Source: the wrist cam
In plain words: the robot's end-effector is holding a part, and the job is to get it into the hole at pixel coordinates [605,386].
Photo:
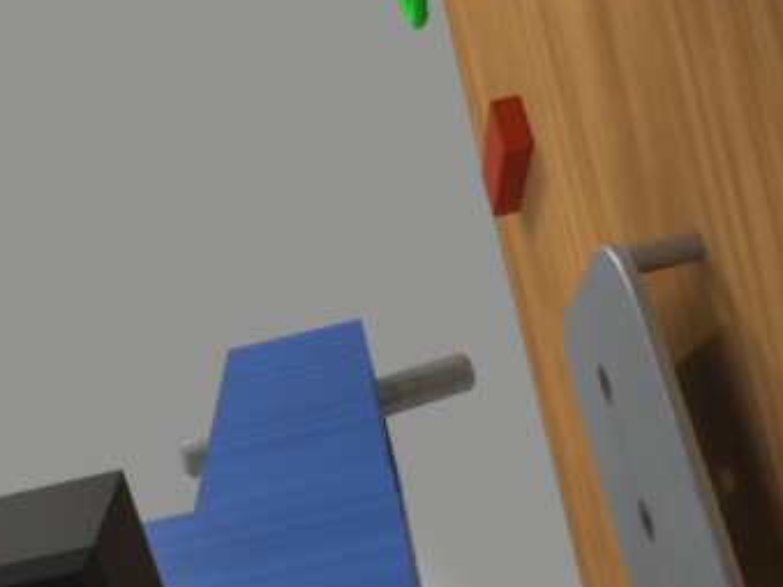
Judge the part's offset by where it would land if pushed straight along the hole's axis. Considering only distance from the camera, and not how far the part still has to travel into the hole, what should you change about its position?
Move it farther from the camera
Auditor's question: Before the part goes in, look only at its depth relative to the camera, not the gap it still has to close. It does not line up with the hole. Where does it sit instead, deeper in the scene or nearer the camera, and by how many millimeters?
Nearer the camera, 3.2 mm
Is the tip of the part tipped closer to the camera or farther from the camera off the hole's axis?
farther
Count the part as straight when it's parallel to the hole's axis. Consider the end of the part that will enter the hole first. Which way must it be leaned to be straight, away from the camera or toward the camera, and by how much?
Toward the camera, 5°
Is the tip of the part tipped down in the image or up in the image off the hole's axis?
up
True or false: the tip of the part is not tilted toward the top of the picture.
False
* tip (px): [471, 369]
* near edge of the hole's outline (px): [610, 385]
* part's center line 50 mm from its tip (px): [202, 455]
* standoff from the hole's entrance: 22.6 mm
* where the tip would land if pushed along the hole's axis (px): [597, 340]
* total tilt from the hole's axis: 7°
